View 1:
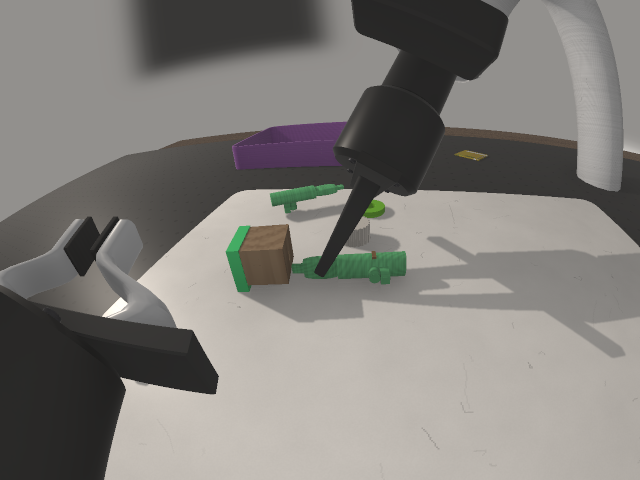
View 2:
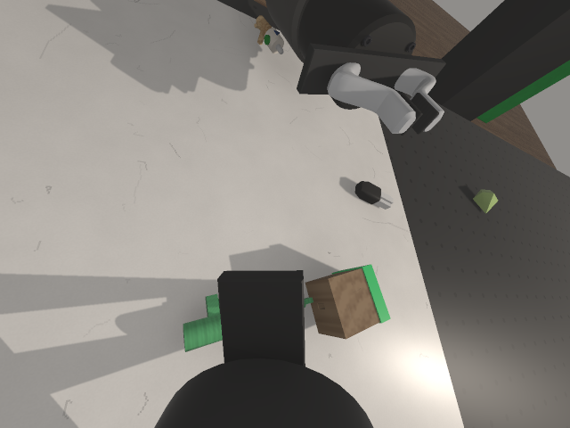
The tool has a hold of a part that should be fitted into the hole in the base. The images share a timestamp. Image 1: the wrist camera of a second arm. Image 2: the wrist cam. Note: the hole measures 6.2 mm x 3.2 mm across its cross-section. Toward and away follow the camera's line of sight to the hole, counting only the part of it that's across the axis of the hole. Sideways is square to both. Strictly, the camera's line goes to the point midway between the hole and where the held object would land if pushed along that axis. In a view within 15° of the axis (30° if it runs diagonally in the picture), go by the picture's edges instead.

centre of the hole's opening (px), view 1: (288, 255)
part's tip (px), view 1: (292, 268)
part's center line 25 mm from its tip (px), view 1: (332, 267)
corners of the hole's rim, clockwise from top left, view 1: (288, 250), (289, 258), (289, 261), (287, 253)
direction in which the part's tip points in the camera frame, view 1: [-0.99, 0.05, 0.13]
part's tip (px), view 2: (310, 299)
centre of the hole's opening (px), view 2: (321, 306)
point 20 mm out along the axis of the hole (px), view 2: (291, 317)
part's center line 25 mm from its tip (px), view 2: (273, 310)
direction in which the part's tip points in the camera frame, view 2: [0.88, -0.06, 0.47]
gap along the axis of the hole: 1.7 mm
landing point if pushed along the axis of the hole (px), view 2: (312, 298)
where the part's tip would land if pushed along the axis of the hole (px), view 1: (289, 268)

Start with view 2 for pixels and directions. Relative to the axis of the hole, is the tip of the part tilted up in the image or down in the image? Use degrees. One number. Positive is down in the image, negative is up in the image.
2.0

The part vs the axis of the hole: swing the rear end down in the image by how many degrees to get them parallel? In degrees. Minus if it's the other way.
2.0

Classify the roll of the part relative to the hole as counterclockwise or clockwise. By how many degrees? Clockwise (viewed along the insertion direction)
Hard to tell from this view: somewhere between 18.0 degrees clockwise and 16.0 degrees counterclockwise. I'd look again from closer, or from another side.

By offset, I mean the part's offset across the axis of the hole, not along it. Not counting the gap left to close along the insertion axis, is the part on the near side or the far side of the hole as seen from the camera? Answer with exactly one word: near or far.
far

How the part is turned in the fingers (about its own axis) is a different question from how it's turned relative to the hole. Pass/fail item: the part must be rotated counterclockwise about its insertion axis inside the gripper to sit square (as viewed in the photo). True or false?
False

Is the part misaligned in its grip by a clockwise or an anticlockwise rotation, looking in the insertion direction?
Anticlockwise

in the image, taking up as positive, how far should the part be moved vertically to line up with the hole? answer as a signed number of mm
-5.5 mm
